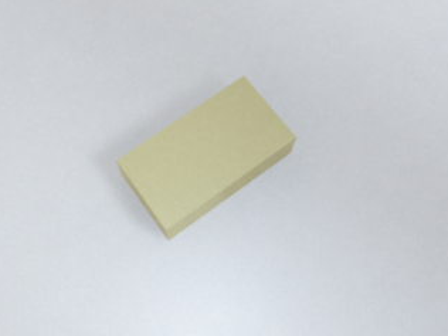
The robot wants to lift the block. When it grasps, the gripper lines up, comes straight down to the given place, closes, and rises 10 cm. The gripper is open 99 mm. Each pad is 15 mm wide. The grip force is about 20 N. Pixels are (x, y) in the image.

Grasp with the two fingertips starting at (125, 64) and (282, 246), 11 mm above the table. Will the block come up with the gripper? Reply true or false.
true
